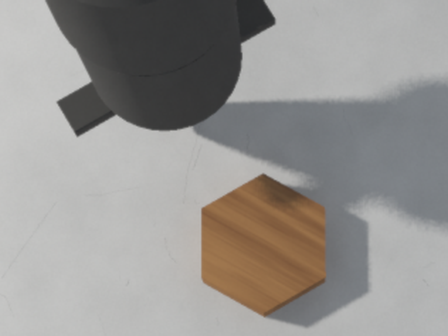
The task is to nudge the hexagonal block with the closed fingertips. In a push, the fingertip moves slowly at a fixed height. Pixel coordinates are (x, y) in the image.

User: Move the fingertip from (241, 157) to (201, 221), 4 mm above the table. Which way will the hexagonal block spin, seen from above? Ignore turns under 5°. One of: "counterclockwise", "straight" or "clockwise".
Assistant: counterclockwise
